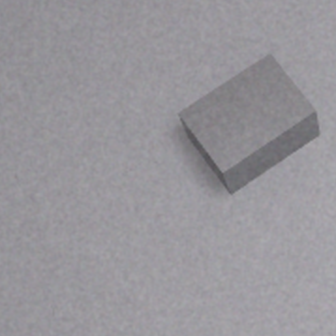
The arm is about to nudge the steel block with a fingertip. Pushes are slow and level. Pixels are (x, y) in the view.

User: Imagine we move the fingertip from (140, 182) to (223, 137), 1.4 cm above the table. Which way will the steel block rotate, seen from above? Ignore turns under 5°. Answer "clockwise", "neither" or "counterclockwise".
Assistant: neither

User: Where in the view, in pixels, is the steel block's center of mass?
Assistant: (250, 124)

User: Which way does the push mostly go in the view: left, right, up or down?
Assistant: right
